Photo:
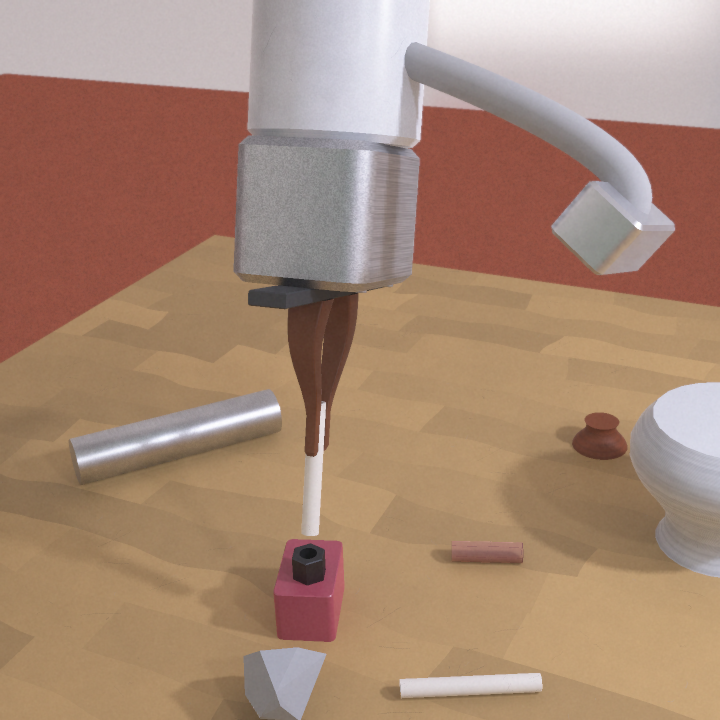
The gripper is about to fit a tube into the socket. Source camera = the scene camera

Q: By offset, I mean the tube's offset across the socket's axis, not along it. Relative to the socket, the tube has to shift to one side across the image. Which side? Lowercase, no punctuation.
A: left
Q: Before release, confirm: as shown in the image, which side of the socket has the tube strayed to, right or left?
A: Right
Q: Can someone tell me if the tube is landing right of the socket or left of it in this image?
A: It's landing right of it.
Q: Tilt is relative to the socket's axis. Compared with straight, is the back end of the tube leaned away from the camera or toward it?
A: Away from the camera
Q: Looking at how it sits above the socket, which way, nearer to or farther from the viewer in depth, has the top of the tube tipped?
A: Away from the viewer
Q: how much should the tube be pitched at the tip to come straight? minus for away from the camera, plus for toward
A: -17°
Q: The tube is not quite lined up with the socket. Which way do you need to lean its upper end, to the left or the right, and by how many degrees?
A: To the left, 6°
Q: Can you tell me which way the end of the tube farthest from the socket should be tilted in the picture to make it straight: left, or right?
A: Left
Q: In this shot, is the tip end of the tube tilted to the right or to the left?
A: It's tilted to the left.
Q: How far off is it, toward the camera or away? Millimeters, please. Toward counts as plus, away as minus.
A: +1.5 mm
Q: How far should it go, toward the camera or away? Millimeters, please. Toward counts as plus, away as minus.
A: -1.5 mm
